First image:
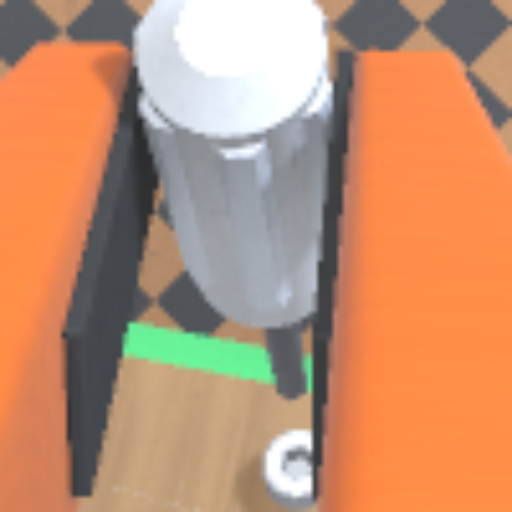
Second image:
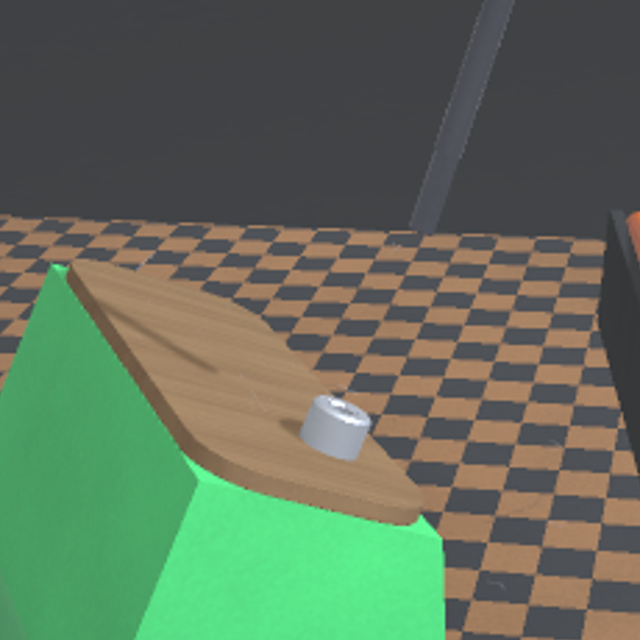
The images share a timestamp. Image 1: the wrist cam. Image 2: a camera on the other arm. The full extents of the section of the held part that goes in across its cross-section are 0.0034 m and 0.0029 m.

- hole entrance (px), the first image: (297, 462)
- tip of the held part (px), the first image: (291, 385)
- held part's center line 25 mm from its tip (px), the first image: (278, 311)
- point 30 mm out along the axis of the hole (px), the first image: (288, 367)
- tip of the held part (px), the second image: (420, 232)
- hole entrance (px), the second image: (343, 408)
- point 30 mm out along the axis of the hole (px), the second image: (437, 181)
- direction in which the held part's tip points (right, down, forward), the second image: [-0.31, 0.94, 0.14]
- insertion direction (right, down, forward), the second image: [-0.38, 0.92, 0.11]
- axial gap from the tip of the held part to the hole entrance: 23.5 mm
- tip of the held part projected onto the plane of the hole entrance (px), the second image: (347, 408)
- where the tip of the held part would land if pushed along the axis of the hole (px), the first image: (298, 458)
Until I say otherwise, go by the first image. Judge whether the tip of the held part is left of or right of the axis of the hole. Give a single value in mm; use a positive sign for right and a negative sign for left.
0.1
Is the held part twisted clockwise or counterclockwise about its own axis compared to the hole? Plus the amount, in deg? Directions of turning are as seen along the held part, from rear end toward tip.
Can't tell exactly from this view: probably between 15° clockwise and 18° counterclockwise. I'd look again from closer, or from another side.
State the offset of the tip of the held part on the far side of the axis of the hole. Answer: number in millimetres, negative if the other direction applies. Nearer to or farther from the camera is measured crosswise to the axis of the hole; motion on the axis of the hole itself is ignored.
0.5
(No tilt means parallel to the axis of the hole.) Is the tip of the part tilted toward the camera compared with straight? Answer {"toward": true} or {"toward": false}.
{"toward": false}
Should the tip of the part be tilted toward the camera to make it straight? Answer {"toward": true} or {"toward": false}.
{"toward": true}
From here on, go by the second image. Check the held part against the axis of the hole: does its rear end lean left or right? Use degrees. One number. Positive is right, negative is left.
-4
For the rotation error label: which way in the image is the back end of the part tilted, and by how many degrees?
Left, 4°
